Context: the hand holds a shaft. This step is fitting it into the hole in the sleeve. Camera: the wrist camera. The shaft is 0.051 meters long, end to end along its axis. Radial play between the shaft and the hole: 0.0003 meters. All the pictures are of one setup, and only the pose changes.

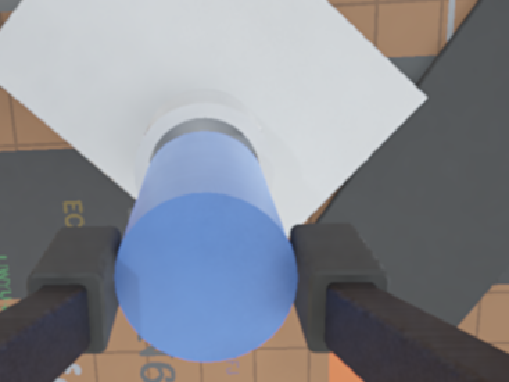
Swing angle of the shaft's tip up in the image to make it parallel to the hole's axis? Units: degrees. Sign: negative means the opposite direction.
0.0
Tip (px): (203, 192)
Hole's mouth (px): (203, 173)
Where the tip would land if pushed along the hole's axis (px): (203, 173)

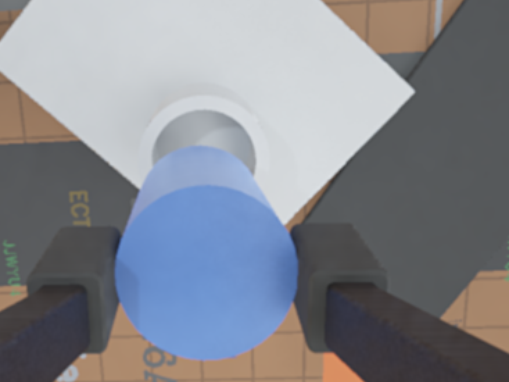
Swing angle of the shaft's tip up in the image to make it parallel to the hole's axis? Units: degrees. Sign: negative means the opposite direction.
4.7
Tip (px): (199, 206)
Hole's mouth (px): (203, 162)
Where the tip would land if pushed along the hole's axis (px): (199, 175)

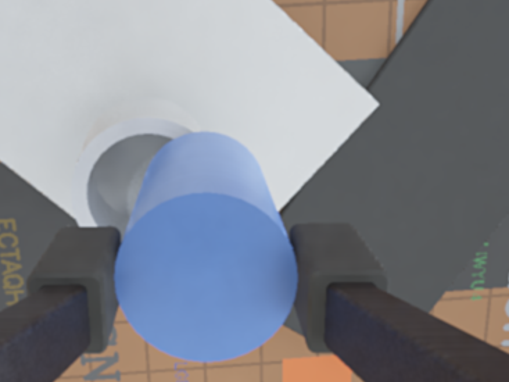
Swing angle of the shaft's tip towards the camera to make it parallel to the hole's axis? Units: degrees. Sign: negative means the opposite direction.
2.0
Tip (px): (203, 192)
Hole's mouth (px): (148, 194)
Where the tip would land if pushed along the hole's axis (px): (202, 188)
